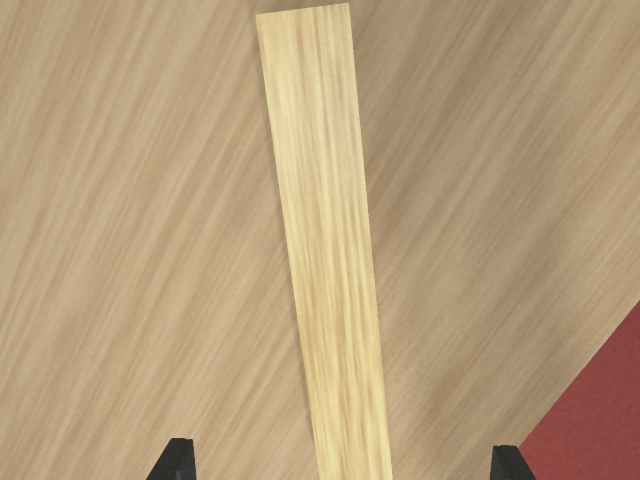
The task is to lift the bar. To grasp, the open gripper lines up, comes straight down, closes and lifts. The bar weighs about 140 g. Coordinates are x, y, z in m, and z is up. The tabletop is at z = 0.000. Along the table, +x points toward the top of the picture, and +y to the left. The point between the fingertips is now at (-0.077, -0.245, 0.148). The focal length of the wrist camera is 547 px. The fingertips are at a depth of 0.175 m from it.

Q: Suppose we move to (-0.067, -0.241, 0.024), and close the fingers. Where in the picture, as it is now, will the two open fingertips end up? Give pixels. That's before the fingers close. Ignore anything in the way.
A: (247, 285) and (424, 287)

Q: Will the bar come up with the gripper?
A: No

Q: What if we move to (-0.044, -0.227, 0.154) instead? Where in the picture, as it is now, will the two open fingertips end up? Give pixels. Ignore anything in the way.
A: (125, 380) and (444, 386)

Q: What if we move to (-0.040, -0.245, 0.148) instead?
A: (187, 361) and (501, 365)
